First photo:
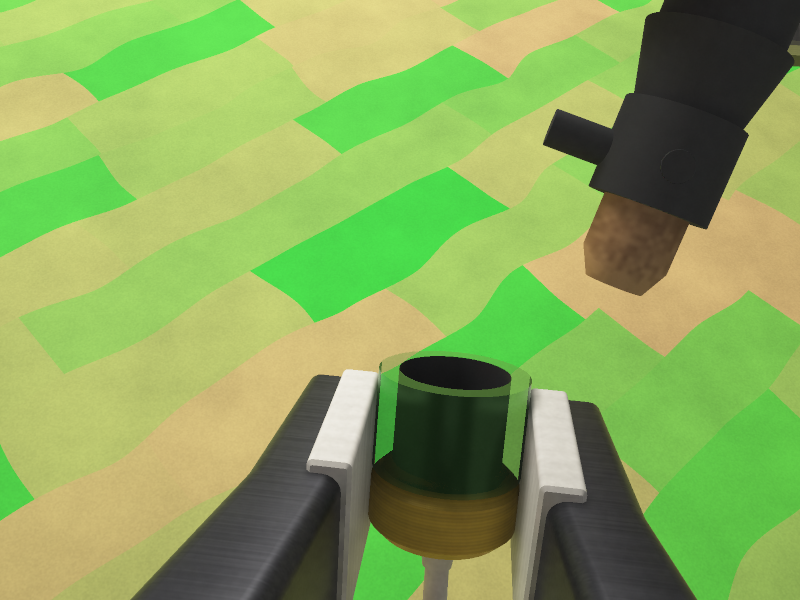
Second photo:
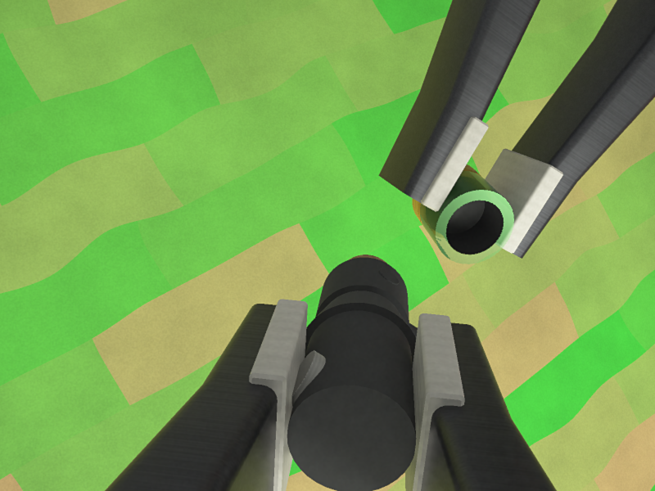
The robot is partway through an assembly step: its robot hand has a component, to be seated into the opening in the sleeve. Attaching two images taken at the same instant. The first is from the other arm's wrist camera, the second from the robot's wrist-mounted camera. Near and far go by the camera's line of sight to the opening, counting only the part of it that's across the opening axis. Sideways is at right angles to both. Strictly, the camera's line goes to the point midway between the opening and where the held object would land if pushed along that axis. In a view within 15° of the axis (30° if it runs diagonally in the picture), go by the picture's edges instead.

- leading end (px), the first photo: (613, 284)
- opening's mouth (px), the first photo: (455, 371)
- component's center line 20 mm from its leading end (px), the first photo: (663, 167)
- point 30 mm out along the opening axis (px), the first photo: (475, 157)
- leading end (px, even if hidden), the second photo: (366, 274)
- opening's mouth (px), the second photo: (474, 228)
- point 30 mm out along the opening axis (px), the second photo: (523, 284)
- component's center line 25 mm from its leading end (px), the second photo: (362, 320)
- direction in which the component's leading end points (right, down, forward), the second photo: [0.09, -0.35, 0.93]
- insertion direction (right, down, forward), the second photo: [-0.16, -0.45, 0.88]
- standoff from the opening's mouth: 11.1 mm
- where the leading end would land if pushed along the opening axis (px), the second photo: (357, 253)
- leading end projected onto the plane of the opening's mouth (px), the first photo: (604, 350)
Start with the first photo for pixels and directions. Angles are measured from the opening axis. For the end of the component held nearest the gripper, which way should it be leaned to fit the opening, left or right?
left
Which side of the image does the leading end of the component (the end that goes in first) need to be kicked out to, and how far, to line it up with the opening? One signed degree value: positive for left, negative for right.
-15°
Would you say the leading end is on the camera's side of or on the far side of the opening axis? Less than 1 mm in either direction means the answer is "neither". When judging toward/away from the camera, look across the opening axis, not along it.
far side
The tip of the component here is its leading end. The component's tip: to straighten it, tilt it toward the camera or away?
Away, by 4°.
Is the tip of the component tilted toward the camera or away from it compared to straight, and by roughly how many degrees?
Toward the camera, 4°
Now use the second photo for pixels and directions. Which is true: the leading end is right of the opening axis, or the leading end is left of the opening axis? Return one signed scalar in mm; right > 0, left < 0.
-29.4
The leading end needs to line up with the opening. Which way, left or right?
right
